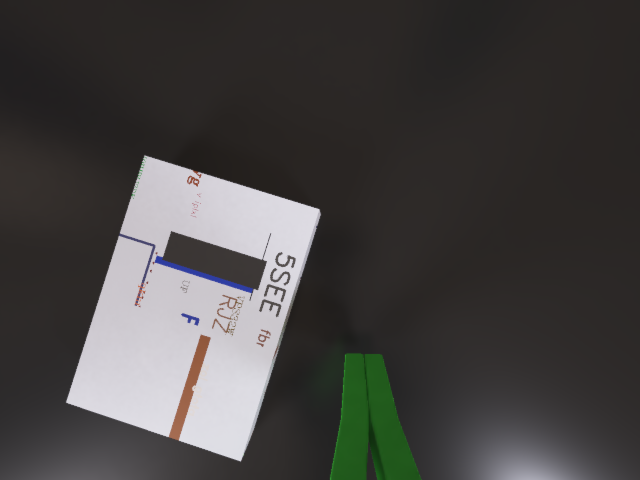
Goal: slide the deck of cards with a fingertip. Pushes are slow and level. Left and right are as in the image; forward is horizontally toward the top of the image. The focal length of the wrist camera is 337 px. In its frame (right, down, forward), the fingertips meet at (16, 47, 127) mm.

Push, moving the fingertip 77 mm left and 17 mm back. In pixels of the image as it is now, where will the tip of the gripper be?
(159, 408)

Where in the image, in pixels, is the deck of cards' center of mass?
(201, 302)

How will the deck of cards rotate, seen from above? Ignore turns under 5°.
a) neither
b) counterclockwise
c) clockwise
c

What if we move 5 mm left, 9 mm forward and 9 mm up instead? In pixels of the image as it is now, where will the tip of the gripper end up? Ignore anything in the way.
(351, 348)

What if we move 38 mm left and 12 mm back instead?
(263, 394)

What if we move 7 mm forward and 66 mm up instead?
(398, 454)

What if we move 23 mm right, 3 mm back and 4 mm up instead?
(428, 377)
